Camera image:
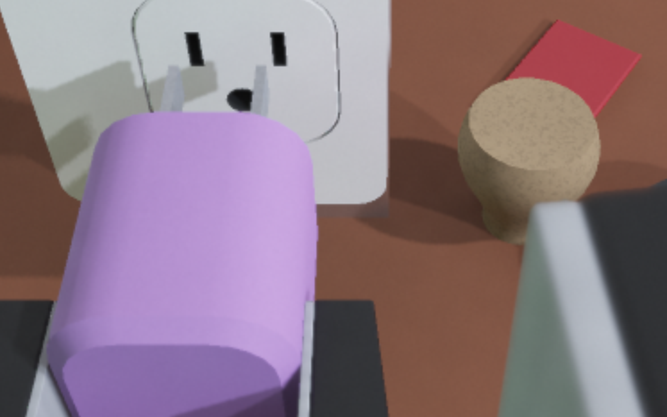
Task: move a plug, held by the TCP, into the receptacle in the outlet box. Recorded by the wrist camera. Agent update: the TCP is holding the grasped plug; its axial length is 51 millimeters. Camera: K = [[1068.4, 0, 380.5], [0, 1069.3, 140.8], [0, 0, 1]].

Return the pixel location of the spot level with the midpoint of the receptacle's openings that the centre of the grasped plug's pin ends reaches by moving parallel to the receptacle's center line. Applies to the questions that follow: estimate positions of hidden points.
[227, 77]
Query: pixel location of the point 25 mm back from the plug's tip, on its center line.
[205, 235]
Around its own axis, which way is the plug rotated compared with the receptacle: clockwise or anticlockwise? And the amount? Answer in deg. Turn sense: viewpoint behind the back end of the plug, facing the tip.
0°
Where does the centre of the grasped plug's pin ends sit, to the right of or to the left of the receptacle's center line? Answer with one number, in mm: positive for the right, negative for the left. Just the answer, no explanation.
-2
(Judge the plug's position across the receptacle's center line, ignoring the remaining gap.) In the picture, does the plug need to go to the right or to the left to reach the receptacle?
It needs to go to the right.
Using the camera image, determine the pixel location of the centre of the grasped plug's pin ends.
[223, 103]
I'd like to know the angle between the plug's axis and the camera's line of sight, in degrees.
46
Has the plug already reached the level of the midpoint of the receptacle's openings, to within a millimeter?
no
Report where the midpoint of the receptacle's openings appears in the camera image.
[239, 73]
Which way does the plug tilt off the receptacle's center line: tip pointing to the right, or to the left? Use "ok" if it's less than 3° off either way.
ok
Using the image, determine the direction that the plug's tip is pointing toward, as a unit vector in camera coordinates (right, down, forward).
[0.00, -0.74, 0.67]
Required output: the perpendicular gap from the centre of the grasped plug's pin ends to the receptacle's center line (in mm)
2
